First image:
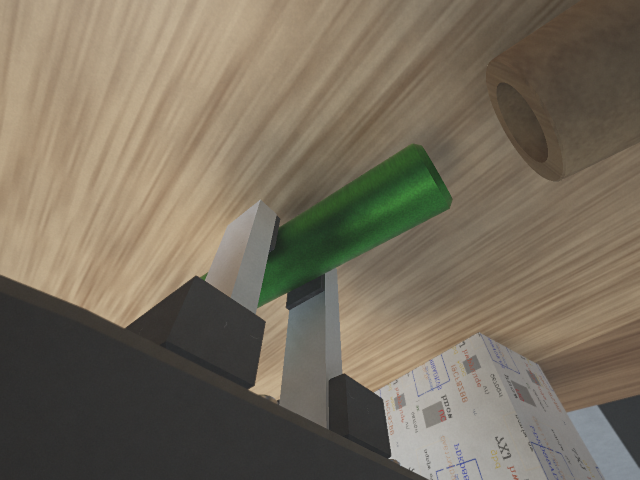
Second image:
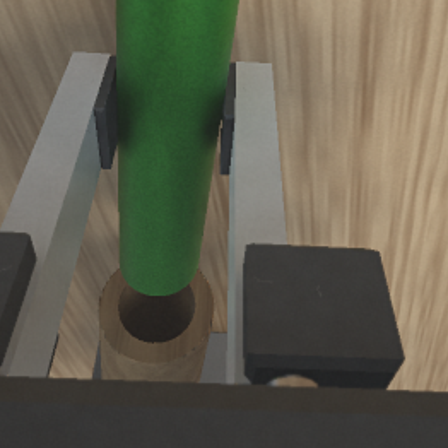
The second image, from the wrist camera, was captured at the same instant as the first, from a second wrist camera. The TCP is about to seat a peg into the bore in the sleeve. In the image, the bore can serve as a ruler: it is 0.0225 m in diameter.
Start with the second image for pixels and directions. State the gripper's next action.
It's lined up and straight, so guide it straight in.
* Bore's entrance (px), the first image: [520, 123]
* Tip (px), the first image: [437, 172]
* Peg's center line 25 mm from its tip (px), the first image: [360, 216]
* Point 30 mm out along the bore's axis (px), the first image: [410, 186]
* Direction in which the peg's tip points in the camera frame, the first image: [0.80, -0.46, -0.38]
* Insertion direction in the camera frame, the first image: [0.81, -0.46, -0.37]
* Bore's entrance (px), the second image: [157, 304]
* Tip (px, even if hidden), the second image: [159, 262]
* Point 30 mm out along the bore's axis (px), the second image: [161, 245]
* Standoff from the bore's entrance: 22 mm
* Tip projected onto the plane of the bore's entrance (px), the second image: [156, 303]
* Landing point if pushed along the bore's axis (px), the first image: [520, 124]
